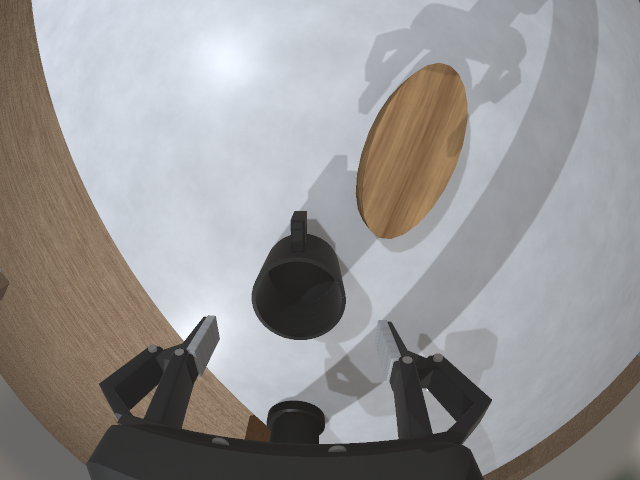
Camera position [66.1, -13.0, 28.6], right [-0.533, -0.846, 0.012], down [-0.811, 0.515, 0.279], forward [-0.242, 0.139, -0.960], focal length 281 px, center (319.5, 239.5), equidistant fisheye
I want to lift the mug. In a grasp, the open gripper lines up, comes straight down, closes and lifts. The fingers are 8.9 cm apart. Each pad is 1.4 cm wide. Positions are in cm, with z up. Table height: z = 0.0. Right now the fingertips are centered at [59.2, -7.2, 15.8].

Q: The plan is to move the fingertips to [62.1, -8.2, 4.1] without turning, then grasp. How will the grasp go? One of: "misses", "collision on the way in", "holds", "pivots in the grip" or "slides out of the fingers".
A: holds

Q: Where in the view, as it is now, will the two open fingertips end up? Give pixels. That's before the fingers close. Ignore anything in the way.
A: [247, 227] and [345, 228]

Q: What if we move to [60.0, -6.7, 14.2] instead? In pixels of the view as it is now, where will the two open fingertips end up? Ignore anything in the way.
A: [212, 307] and [357, 311]

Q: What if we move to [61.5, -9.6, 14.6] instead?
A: [230, 268] and [390, 270]
